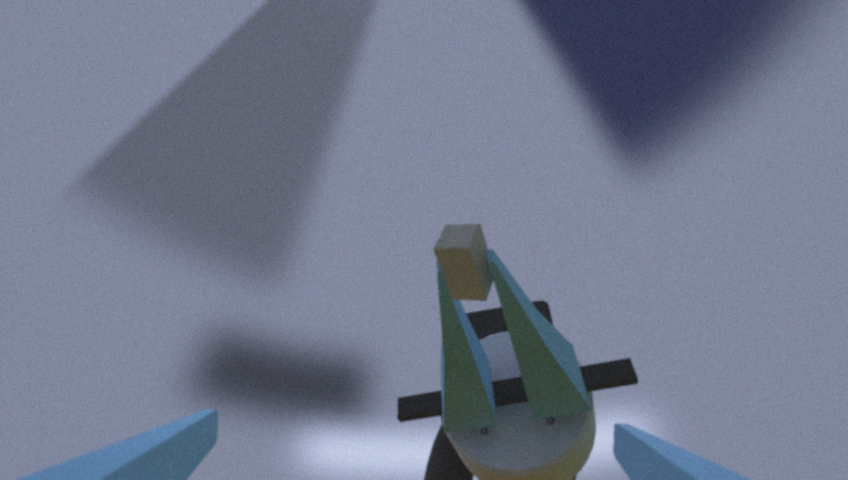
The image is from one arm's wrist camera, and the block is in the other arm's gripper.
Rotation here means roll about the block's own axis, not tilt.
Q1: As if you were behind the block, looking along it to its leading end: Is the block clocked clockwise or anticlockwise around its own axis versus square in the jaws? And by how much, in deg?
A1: anticlockwise, 19°
